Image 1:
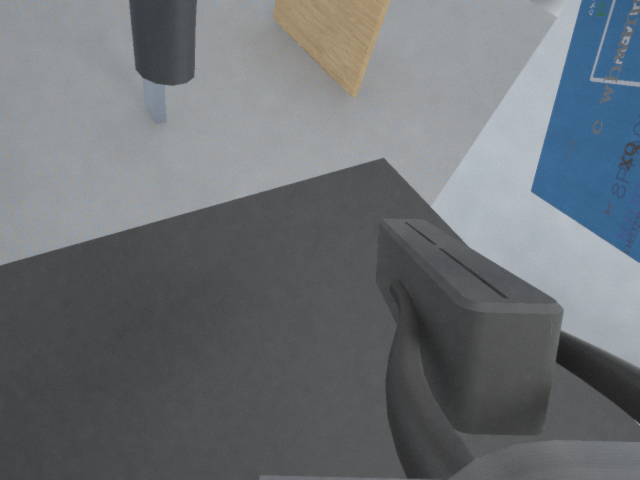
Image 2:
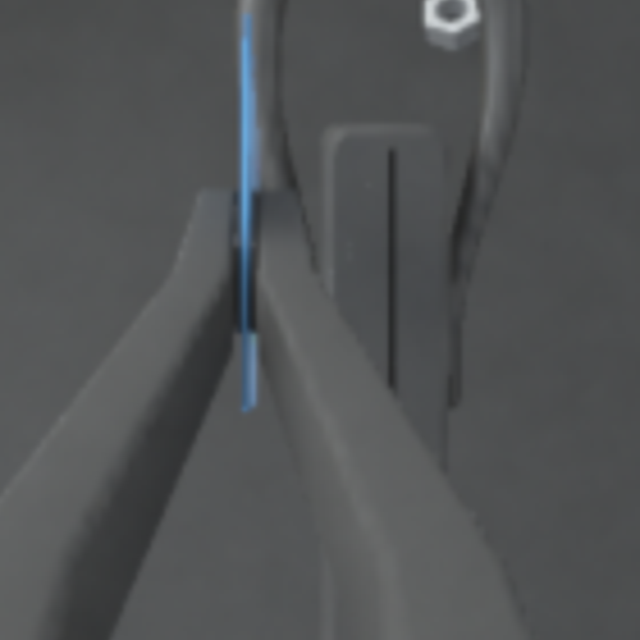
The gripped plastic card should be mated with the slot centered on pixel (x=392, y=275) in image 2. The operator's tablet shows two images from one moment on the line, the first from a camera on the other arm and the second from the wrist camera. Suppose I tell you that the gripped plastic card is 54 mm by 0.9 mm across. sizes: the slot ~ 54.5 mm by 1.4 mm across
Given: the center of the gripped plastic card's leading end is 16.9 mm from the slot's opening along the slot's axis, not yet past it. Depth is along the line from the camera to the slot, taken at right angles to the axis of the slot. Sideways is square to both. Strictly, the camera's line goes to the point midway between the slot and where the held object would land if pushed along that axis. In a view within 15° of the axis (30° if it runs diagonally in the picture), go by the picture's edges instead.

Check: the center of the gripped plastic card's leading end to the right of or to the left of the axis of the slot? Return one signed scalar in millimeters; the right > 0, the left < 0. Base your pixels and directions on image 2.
-29.5
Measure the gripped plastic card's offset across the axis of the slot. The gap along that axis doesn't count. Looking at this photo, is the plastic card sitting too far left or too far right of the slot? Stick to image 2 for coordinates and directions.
It's sitting too far left.
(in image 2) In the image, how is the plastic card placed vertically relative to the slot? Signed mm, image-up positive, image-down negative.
+4.3 mm
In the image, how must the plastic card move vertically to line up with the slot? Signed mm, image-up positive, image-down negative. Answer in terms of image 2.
-4.3 mm
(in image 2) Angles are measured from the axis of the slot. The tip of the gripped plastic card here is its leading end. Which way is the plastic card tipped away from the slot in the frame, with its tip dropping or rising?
dropping
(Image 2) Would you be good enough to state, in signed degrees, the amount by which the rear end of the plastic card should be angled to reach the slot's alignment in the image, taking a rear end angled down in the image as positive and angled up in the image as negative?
+13.0°
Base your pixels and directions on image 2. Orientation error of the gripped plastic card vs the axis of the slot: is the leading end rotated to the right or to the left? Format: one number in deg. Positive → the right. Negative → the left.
0.0
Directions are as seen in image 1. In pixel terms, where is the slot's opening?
x=466, y=268
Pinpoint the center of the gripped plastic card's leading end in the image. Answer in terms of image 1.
x=575, y=220
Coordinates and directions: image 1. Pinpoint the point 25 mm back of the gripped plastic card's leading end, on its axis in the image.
x=602, y=136
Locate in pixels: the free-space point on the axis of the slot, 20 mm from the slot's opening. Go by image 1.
x=473, y=206
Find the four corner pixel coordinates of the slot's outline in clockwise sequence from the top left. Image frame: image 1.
x=438, y=248, x=442, y=248, x=507, y=297, x=502, y=296
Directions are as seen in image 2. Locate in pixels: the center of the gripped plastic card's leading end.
x=255, y=265
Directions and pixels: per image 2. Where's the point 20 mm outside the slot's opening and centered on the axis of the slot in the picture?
x=402, y=289
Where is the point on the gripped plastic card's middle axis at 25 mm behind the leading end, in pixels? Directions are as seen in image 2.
x=253, y=252
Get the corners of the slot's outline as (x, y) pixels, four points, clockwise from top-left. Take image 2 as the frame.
x=389, y=153, x=396, y=153, x=395, y=395, x=388, y=395
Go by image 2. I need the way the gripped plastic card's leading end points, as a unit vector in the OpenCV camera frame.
[0.00, 0.20, 0.98]
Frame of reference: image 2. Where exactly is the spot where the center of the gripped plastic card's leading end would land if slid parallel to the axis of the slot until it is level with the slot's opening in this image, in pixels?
x=256, y=255
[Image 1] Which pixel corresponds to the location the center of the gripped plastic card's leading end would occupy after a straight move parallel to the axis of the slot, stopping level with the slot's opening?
x=566, y=274
